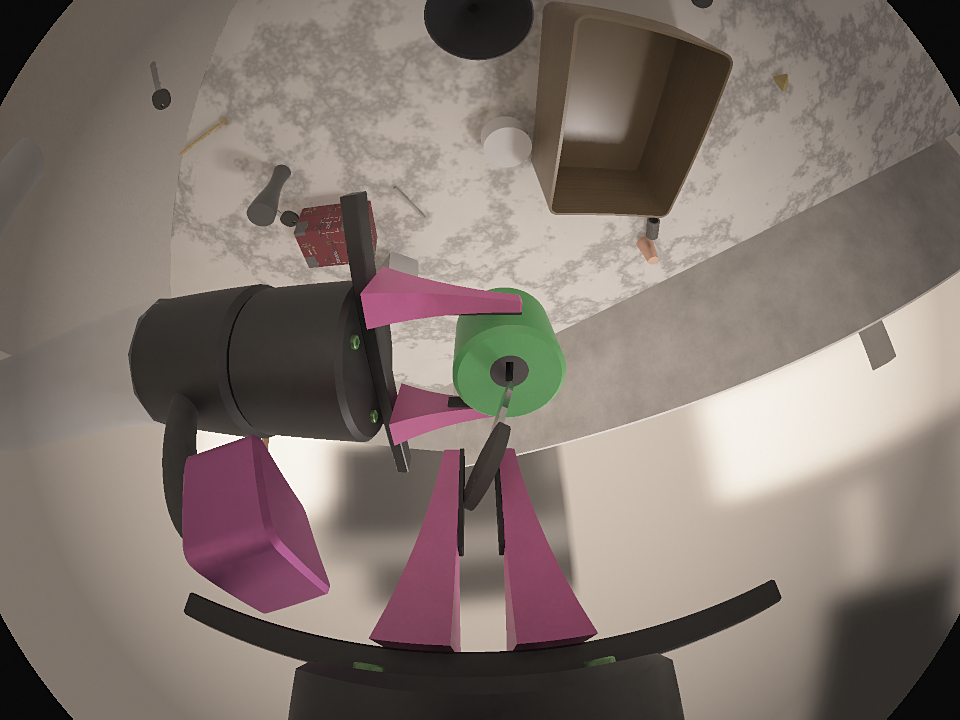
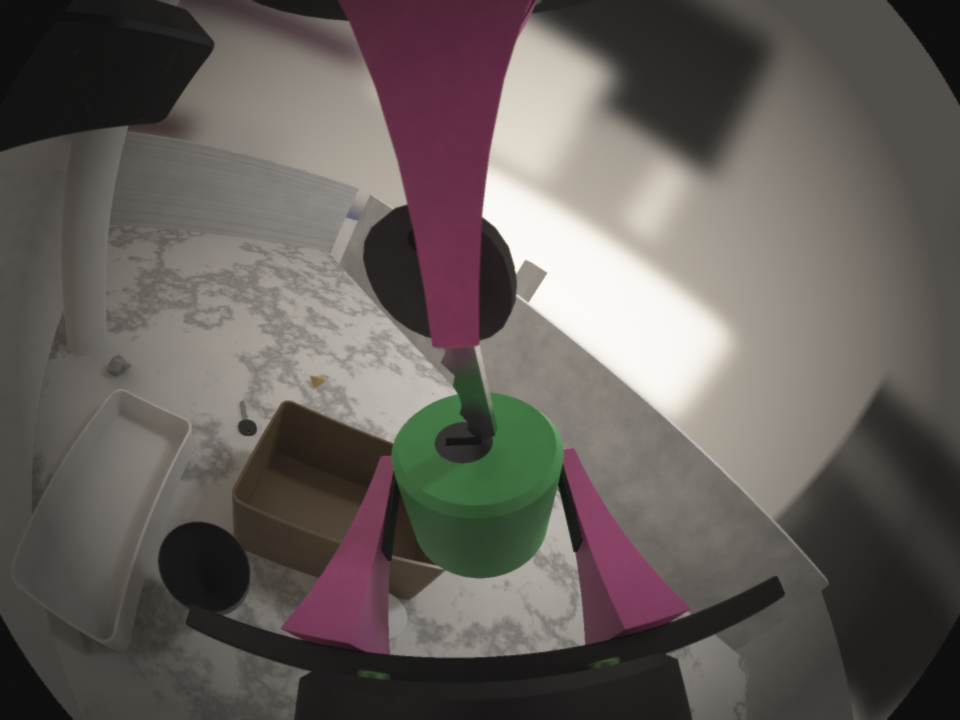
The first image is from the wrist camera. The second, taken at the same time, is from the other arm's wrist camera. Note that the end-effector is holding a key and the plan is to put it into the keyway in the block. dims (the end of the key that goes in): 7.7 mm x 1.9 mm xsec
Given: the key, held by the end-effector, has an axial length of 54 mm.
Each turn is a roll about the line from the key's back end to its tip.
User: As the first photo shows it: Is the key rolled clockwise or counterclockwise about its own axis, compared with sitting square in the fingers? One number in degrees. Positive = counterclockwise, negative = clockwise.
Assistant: -23
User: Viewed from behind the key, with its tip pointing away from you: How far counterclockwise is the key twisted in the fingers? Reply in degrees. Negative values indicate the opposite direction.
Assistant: -23
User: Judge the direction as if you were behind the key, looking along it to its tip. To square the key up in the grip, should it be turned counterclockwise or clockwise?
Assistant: Counterclockwise
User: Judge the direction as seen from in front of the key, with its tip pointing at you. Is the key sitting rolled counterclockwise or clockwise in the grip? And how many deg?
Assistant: Counterclockwise, 23°
